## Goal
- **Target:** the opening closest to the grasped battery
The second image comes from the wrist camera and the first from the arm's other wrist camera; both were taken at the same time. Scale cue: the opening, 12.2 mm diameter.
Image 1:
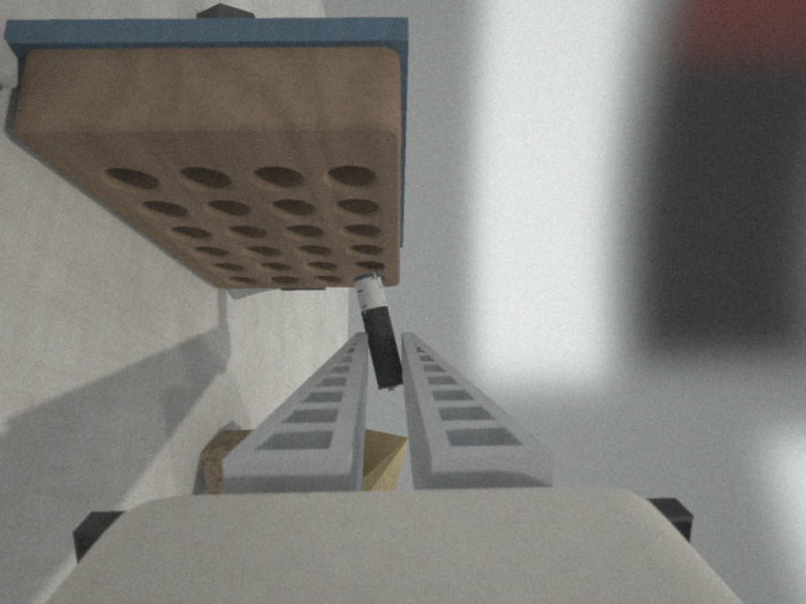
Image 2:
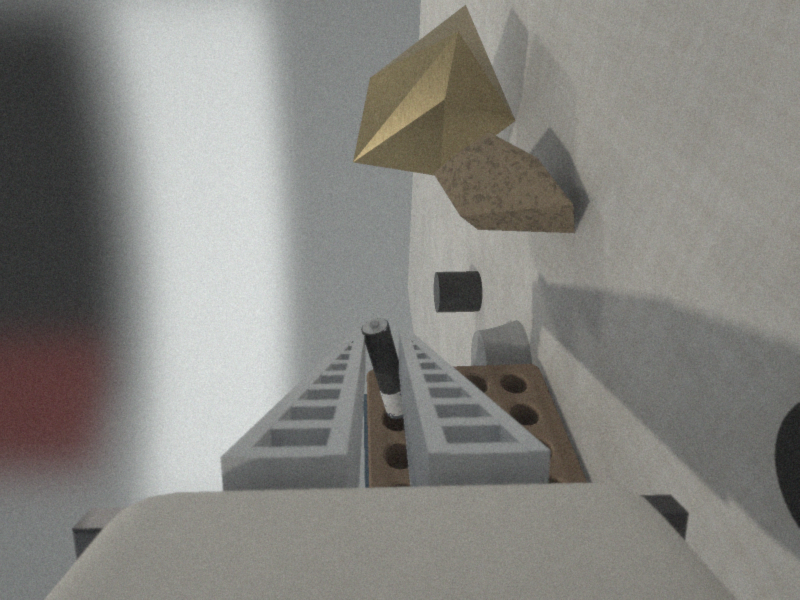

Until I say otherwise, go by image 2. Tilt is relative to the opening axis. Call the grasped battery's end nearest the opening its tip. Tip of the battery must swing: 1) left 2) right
1
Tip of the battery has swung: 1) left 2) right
2
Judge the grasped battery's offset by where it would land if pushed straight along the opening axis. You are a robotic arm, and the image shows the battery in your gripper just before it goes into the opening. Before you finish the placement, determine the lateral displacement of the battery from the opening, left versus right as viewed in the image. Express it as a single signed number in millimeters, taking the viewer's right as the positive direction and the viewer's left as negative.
+0.6 mm
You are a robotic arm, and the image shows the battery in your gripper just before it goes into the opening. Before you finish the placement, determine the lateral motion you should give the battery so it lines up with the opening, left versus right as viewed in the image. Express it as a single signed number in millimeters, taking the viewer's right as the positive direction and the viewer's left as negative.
-0.6 mm
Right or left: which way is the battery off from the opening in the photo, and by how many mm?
Right, 0.6 mm
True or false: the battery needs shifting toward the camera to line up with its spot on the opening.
True
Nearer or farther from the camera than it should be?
farther
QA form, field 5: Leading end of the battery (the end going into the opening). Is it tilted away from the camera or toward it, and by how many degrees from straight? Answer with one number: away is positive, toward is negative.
-3°
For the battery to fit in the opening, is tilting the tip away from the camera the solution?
Yes
